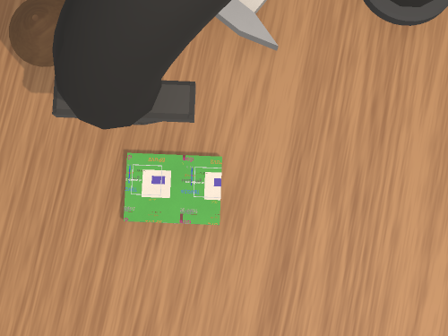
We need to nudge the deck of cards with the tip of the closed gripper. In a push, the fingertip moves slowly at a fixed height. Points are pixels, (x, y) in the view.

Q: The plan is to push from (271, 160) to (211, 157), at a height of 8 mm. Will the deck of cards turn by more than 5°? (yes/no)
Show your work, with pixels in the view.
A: In the view, it goes mostly left.
The center of mass is at (173, 189).
The push's line passes above the center of mass.
Pushing left, above the center of mass, turns it counterclockwise.
Answer: yes
